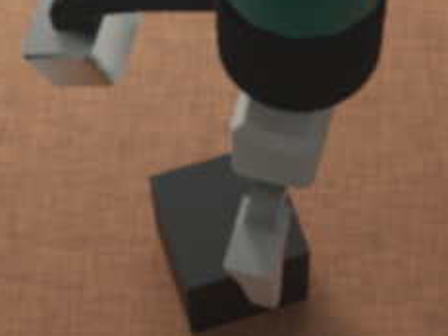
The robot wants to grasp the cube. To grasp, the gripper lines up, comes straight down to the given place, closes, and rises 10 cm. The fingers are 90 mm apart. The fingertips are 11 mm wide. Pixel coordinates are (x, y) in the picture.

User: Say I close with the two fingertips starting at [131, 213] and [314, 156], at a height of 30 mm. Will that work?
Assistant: Yes
